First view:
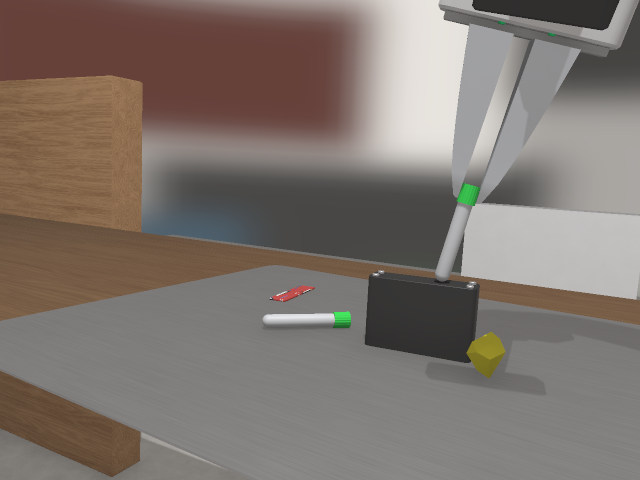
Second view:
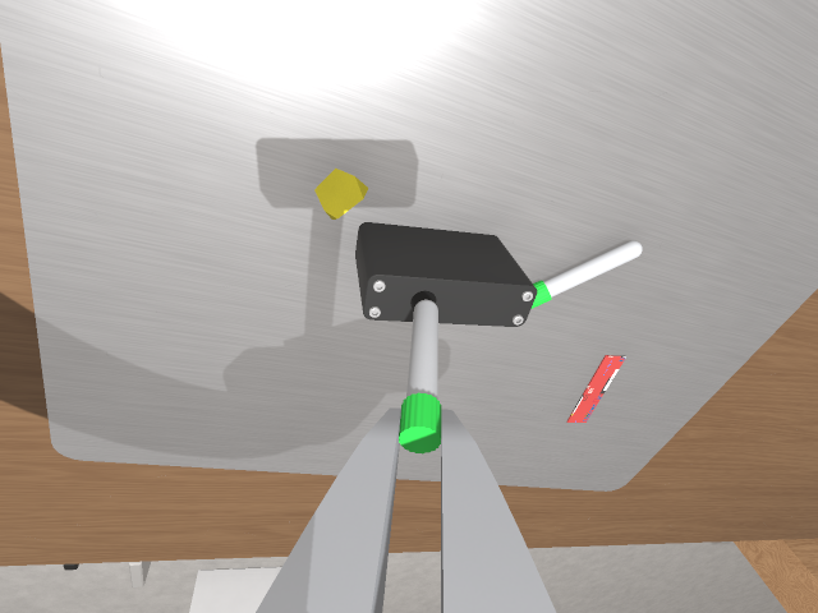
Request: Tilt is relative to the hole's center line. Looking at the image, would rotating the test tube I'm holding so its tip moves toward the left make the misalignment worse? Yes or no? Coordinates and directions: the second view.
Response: No
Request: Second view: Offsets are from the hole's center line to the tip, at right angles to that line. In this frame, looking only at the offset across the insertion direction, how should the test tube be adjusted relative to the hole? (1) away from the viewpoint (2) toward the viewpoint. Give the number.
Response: 2
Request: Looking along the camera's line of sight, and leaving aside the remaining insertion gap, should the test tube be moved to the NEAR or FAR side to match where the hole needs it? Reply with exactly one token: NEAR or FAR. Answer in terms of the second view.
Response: NEAR
